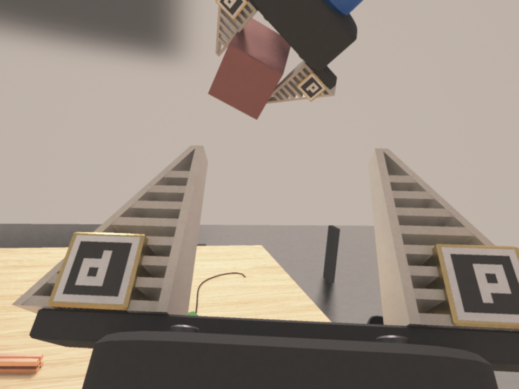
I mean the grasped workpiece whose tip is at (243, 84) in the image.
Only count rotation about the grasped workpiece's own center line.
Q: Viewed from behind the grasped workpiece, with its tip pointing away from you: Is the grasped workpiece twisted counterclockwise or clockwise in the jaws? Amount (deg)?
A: clockwise, 16 deg

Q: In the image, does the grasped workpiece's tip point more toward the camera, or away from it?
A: toward
